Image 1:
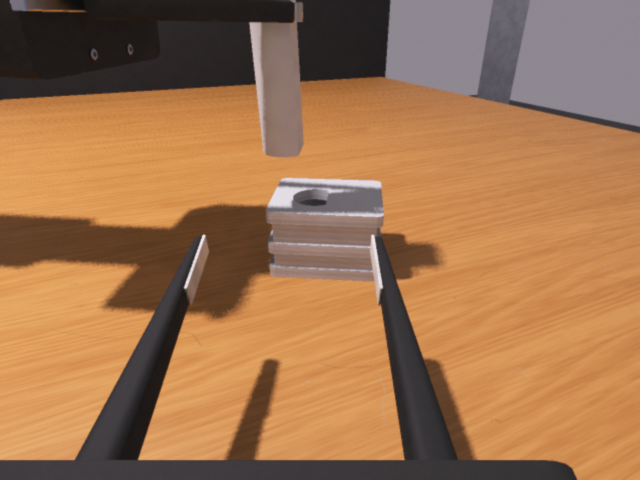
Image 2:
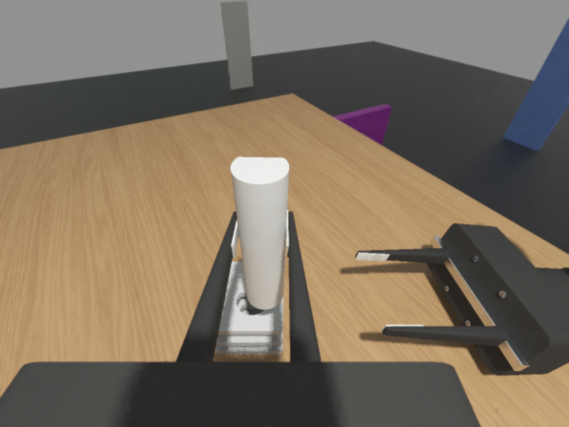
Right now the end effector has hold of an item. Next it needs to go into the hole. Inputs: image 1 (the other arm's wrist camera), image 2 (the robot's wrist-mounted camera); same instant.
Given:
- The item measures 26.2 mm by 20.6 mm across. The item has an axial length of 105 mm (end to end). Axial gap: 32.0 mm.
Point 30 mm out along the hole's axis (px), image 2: (249, 278)
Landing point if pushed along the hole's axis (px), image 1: (289, 204)
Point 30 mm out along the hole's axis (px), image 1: (314, 147)
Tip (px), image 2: (265, 292)
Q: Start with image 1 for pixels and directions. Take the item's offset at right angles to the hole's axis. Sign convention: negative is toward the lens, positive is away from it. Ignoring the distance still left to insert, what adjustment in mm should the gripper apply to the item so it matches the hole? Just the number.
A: 10
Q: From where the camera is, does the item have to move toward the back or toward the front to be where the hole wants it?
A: back
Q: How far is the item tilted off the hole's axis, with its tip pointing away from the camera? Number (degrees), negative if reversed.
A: 1
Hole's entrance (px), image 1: (314, 197)
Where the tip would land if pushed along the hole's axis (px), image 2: (267, 315)
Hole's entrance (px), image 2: (252, 300)
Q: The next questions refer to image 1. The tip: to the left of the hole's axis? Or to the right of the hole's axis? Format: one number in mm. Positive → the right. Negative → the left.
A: -15
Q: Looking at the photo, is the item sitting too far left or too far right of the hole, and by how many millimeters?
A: Too far left, 15 mm
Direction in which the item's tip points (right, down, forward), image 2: [-0.03, 0.73, 0.68]
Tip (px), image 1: (287, 149)
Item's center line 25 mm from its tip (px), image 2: (264, 271)
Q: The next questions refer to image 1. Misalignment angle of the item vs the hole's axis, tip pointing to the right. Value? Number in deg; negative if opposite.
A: 2
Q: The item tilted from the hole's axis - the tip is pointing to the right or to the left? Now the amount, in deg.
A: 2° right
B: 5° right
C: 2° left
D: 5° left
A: A
